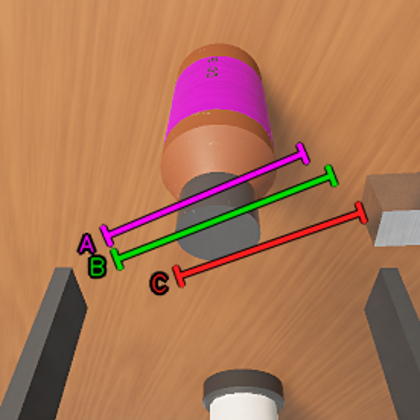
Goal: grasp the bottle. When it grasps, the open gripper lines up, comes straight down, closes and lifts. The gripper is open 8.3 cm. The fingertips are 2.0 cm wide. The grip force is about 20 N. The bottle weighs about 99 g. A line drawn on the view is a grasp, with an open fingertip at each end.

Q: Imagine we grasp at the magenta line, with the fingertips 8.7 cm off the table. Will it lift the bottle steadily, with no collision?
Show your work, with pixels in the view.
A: Open fingertips: (106, 235) and (303, 153)
Way in: clear.
The fingers overlap it by 1.6 cm from their tips.
Width at the pads: 2.9 cm
Once gripped, the pads press on it about 20° from head-on.
Weight: about 99 g
Center of mass: (218, 131), 0.4 cm horizontally from the middle of where it's gripped
The pads can hold that.
Answer: Yes
